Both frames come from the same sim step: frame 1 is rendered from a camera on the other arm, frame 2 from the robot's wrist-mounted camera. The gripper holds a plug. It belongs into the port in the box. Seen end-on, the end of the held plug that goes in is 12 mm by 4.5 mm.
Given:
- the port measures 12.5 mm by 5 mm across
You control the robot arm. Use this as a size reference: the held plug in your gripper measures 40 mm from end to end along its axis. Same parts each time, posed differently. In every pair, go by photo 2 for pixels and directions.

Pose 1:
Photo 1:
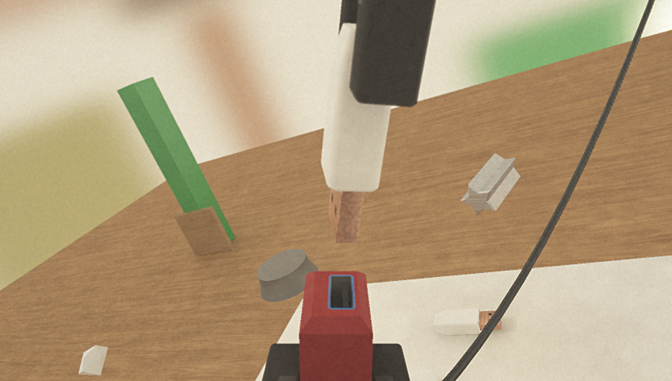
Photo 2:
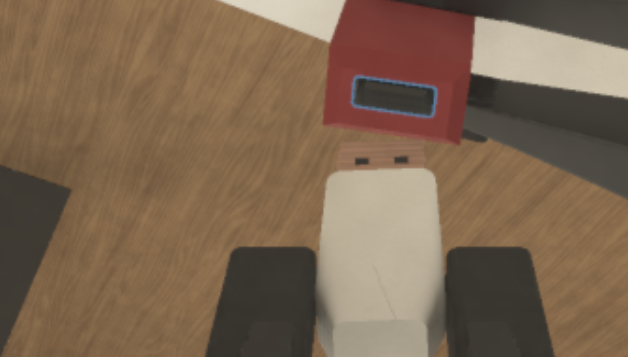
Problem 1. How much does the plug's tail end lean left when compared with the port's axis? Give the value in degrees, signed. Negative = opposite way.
-6

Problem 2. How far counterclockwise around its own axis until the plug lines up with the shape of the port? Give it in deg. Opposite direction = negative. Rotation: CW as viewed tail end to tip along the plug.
-8

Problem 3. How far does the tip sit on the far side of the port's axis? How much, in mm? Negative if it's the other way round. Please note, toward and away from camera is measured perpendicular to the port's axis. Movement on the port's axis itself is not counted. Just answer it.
0.0

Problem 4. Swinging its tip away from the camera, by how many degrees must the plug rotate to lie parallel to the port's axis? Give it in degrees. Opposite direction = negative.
-6
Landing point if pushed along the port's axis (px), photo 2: (394, 96)

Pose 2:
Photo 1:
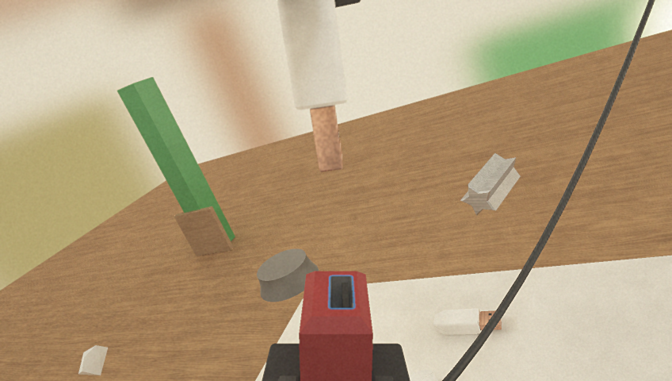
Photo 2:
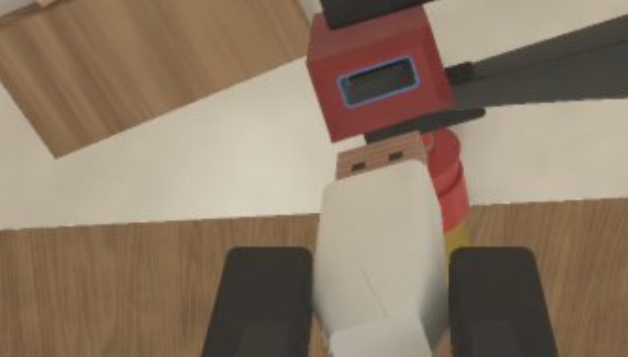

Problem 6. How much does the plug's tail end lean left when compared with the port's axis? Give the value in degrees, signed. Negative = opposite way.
3

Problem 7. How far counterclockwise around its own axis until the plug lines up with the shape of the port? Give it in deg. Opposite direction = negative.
0

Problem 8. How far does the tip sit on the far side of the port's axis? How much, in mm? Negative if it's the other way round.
2.2

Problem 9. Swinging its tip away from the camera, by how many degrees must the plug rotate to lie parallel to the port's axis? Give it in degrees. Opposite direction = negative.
9
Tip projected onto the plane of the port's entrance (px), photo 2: (376, 94)
